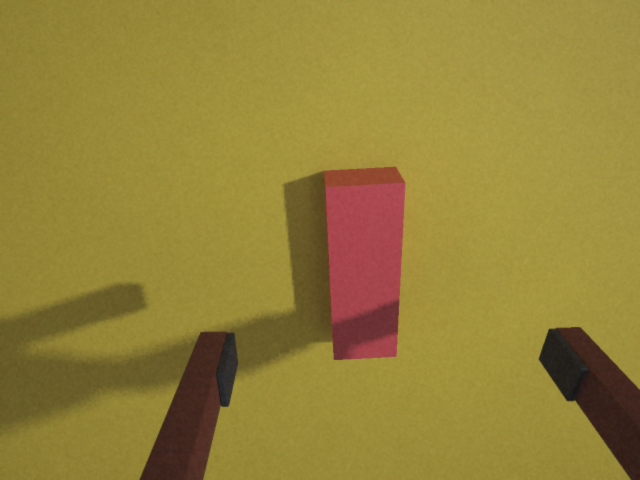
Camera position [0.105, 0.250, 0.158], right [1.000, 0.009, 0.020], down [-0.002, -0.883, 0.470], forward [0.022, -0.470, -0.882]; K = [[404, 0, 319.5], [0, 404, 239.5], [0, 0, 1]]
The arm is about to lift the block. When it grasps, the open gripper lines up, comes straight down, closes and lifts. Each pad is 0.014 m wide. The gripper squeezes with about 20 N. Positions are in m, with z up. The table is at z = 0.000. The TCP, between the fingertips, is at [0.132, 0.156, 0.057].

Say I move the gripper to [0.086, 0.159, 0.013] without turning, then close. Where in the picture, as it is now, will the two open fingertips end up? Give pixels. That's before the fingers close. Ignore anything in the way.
[143, 270] and [386, 267]

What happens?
A finger hits the block on the way in.

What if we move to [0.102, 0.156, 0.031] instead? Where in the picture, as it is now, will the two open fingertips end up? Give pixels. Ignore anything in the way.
[170, 300] and [434, 297]

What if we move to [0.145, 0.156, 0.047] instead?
[278, 328] and [565, 325]

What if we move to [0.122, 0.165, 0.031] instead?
[218, 280] and [487, 278]

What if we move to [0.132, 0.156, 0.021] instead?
[250, 285] and [498, 282]
